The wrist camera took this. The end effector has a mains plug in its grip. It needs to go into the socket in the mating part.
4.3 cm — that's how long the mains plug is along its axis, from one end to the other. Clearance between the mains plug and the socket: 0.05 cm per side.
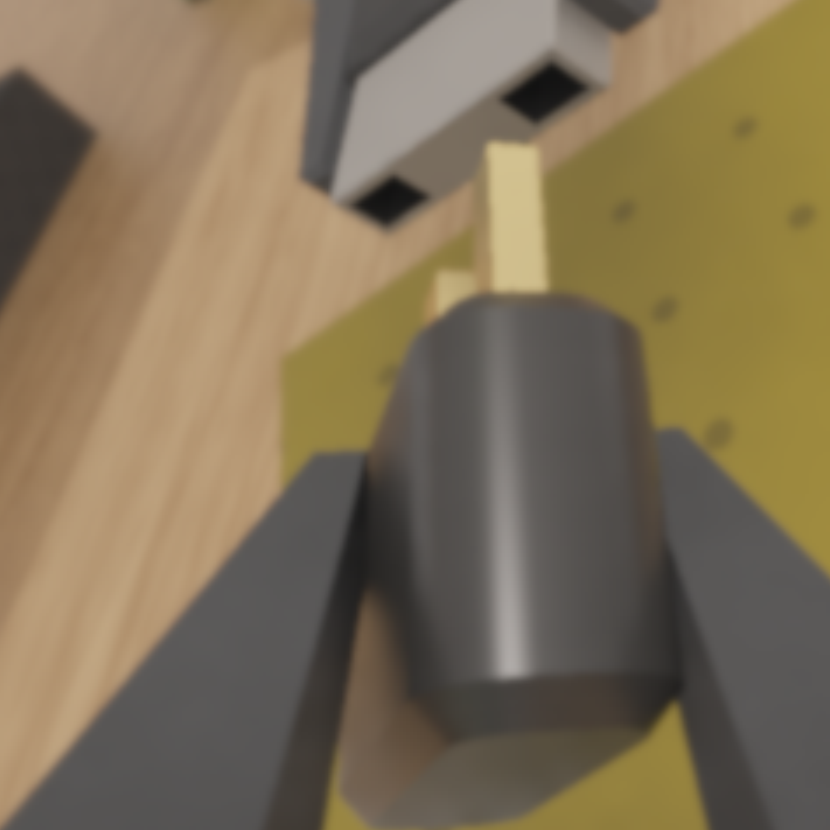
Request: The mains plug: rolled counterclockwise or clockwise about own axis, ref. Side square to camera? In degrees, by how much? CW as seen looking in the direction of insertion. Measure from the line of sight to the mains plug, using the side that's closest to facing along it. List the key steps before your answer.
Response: Across its tip, its midline runs from [454, 225] to [497, 228]
Square to the camera, that would run from [454, 228] to [498, 226]
So it's rolled about 13° clockwise
=> Clockwise, 13°

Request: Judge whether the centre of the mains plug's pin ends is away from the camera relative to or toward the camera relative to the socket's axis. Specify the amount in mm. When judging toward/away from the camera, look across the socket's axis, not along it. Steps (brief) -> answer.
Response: Tip at [476, 227], socket at [463, 150]
Gap along the axis ≈ 7.5 mm
Pushed straight in, it lands at [483, 164]
Its miss has a component of 12.0 px away from the camera
Scale that way ≈ 6.94 px/mm
Offset = 12.0 / 6.94 = 1.7 mm
=> Away, 1.7 mm

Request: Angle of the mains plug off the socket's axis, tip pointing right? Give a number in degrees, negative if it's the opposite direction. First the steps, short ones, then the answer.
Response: Tip at [476, 227]
30 mm back along its center line: [486, 582]
If it were straight, that would be at [438, 563]
The difference has a component of 50.7 px right
At about 13.7 px/mm, that's 50.7 / 13.7 = 3.7 mm
Its back end leans asin(3.7 / 30) = 7° that way, so its tip points left
=> -7

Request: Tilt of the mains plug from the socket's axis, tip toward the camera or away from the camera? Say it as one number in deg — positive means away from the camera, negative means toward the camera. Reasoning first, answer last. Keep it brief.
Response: If it were straight, the mains plug would be seen about 53° from end-on
It's seen about 60° from end-on
Its back end leans 60 - 53 = 7° away from the camera, so its tip points toward the camera
=> -7

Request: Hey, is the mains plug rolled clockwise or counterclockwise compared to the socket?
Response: Counterclockwise

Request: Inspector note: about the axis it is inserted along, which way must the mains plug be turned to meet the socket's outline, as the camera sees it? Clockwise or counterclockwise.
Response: clockwise

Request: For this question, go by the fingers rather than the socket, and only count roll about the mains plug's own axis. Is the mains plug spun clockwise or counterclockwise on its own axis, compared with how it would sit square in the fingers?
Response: Clockwise
